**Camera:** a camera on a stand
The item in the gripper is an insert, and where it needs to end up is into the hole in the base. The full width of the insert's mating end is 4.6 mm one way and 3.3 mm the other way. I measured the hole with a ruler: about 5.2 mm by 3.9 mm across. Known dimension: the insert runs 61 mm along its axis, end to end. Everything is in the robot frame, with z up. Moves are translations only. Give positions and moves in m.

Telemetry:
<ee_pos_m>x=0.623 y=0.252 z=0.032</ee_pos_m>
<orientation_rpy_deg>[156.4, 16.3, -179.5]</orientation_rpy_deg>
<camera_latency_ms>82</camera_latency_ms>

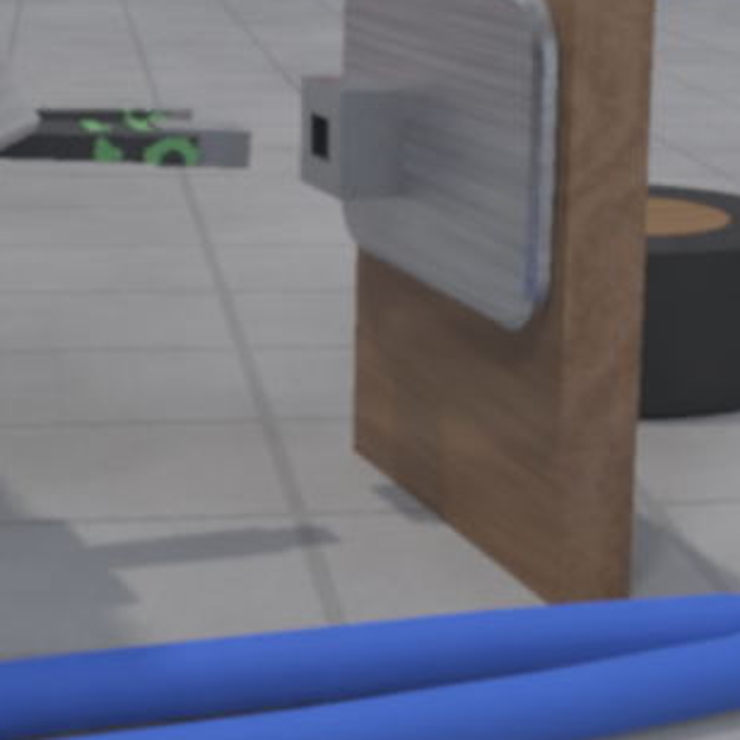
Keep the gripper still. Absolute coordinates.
x=0.623 y=0.252 z=0.032
